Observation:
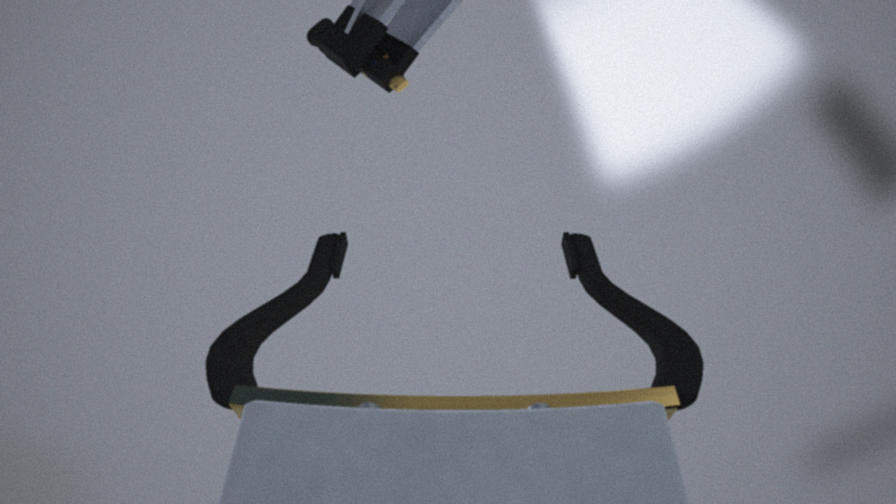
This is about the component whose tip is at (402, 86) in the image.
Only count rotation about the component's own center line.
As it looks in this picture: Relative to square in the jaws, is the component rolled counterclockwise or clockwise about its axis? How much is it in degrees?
18° clockwise
